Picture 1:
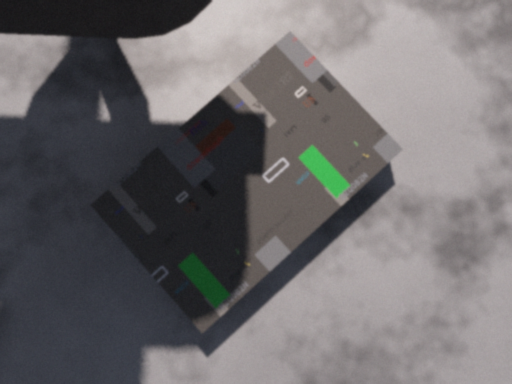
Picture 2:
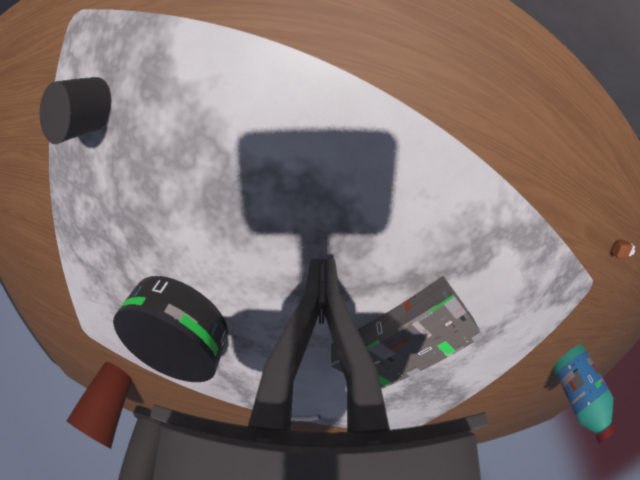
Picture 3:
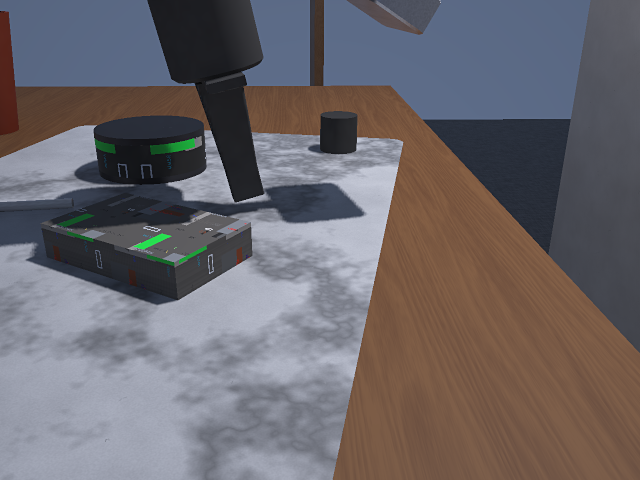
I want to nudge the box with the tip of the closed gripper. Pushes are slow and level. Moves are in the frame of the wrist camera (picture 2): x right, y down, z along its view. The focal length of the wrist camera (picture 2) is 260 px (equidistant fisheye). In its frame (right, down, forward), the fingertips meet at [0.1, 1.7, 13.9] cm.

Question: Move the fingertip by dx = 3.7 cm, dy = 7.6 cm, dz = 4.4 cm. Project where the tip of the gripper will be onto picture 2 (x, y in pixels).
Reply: [369, 360]

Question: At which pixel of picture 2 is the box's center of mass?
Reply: [407, 343]

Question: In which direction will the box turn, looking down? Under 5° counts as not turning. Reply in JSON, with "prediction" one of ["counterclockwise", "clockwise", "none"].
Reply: {"prediction": "counterclockwise"}

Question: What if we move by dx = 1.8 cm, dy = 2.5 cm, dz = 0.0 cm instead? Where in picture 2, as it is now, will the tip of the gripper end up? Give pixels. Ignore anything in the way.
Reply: [355, 316]

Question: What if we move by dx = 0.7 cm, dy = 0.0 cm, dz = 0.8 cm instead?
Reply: [334, 269]
